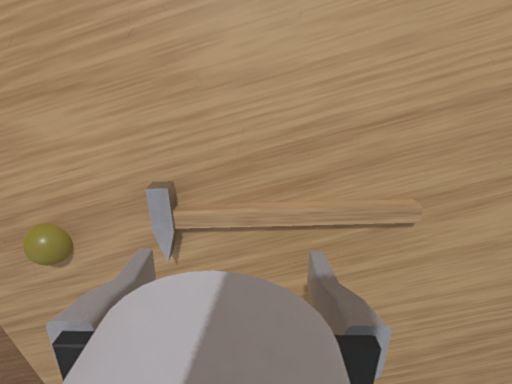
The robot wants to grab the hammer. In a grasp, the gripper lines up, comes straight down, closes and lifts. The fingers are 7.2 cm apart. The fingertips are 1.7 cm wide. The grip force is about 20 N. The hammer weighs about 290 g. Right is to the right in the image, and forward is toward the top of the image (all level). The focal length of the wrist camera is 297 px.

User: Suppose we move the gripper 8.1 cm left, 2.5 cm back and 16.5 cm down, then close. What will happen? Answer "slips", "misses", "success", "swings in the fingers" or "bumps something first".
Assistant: success
